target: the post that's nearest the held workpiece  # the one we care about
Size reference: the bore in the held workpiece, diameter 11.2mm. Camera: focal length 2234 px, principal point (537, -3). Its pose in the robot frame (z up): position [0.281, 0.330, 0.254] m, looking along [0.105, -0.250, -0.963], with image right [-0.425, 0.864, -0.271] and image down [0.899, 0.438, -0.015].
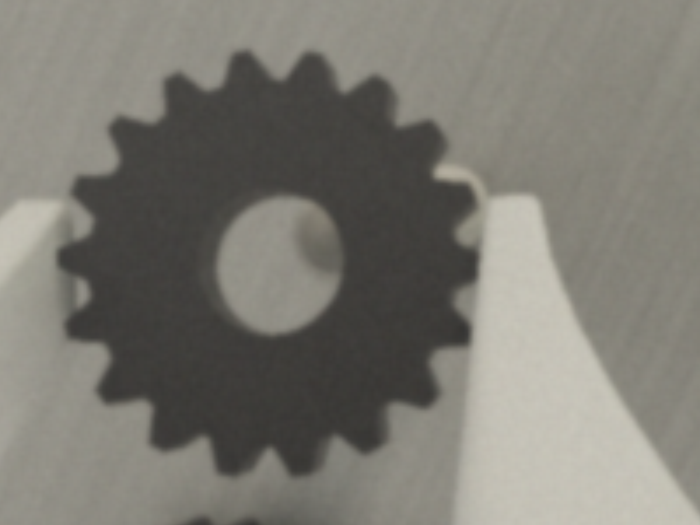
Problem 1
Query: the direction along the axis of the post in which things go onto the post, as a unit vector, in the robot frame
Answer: [0.00, 0.00, -1.00]
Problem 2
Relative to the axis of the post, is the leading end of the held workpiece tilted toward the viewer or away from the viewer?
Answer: Away
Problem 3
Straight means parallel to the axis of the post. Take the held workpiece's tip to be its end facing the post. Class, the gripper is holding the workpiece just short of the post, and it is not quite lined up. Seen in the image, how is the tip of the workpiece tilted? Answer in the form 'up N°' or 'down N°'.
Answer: down 4.2°
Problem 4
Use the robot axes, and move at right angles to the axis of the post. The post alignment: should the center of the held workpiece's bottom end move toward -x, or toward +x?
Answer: -x
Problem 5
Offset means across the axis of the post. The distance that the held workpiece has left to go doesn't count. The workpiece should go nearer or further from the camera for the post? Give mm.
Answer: Nearer, 0.7 mm.
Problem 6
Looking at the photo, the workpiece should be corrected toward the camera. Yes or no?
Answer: Yes
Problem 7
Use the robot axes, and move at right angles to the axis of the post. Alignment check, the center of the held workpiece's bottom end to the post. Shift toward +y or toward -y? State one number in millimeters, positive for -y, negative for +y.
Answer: 0.4
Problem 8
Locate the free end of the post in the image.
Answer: (333, 236)
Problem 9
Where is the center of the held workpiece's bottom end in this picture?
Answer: (285, 266)
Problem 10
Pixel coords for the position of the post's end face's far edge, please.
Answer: (300, 245)
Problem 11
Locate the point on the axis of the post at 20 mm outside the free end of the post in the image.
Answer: (241, 259)
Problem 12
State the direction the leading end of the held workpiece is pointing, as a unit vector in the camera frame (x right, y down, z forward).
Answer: [0.01, 0.16, 0.99]
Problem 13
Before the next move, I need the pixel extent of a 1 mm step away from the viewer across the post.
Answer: 10.9
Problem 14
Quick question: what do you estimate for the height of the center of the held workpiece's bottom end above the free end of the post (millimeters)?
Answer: 10.1
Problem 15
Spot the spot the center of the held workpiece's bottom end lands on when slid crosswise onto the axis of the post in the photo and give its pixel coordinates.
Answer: (289, 247)
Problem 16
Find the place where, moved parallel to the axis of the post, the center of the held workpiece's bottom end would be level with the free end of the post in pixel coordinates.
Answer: (330, 254)
